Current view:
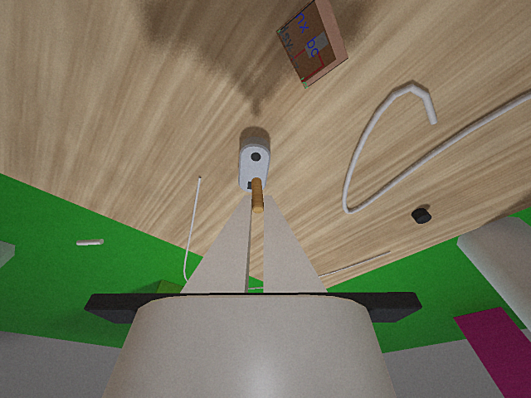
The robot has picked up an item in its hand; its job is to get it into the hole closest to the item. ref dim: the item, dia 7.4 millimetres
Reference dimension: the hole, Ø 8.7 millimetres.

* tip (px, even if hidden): (256, 180)
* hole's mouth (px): (255, 156)
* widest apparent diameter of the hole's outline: 10 px
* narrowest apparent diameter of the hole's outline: 9 px
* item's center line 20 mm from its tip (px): (257, 198)
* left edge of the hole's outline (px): (250, 156)
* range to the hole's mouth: 17.1 cm
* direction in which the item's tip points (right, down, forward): [-0.07, -0.66, 0.75]
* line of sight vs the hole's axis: 29.6 degrees
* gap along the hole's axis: 33.4 mm
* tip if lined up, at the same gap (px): (254, 180)
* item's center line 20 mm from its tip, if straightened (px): (255, 199)
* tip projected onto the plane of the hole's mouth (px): (257, 157)

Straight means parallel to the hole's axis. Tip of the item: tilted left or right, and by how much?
Left by 4.0°

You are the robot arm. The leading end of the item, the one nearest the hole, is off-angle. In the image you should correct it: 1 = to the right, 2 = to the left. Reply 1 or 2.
1
